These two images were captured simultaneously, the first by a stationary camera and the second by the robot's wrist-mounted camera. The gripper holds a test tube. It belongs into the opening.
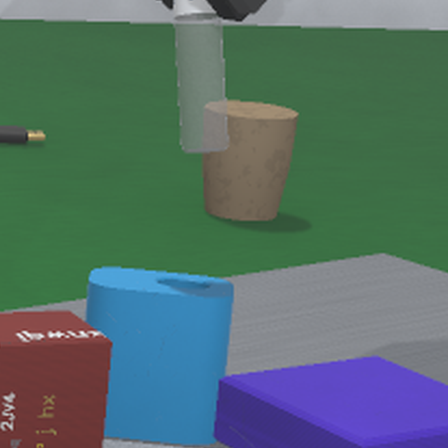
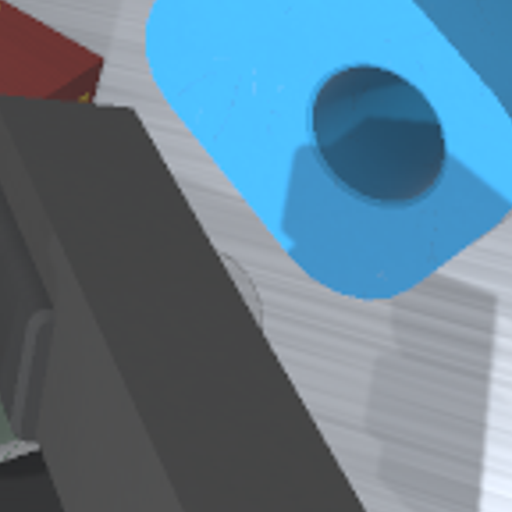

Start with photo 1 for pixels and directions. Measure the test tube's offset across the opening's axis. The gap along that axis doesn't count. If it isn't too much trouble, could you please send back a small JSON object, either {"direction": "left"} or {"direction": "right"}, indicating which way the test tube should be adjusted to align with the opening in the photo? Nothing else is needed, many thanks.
{"direction": "left"}
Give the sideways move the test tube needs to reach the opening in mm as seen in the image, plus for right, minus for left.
-1.9 mm
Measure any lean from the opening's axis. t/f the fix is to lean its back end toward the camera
true
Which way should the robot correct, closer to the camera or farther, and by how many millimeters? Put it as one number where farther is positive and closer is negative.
+5.6 mm
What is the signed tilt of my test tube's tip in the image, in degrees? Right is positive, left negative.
8.8°
